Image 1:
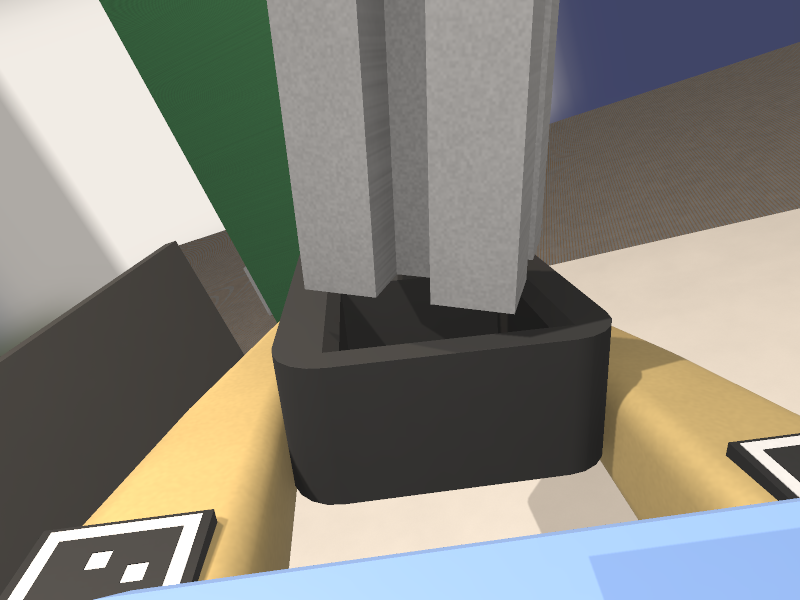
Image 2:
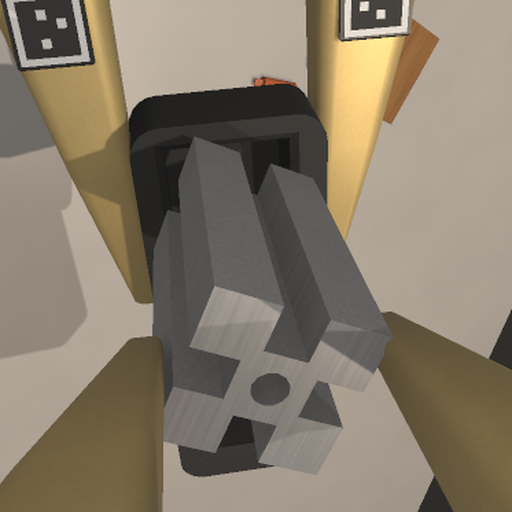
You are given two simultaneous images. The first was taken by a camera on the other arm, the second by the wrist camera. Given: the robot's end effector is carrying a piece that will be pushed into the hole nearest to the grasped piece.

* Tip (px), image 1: [433, 260]
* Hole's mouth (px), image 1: [431, 295]
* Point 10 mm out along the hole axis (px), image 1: [427, 235]
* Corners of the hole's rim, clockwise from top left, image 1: [339, 276], [497, 260], [555, 320], [337, 344]
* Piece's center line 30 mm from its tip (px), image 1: [430, 53]
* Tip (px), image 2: [232, 214]
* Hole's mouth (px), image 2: [232, 204]
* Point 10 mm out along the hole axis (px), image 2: [237, 224]
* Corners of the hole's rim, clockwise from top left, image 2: [163, 154], [291, 140], [293, 249], [178, 263]
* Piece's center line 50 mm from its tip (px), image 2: [255, 323]
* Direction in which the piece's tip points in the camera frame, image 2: [-0.13, -0.52, 0.84]
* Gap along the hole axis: 6.0 mm
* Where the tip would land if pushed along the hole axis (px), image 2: [229, 202]
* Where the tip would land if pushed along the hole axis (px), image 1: [435, 295]

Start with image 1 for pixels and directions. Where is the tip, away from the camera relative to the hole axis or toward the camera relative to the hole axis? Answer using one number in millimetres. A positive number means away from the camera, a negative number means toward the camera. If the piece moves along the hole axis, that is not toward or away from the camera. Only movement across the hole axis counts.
-0.5

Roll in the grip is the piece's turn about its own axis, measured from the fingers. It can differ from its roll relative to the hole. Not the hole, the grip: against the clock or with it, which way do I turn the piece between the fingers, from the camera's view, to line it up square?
against

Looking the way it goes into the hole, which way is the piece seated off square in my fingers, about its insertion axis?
Clockwise

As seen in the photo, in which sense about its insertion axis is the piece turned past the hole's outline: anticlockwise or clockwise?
clockwise

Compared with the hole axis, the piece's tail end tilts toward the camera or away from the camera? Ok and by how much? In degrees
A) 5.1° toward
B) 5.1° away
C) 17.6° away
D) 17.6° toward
A

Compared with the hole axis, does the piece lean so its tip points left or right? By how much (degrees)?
Left, 2.1°
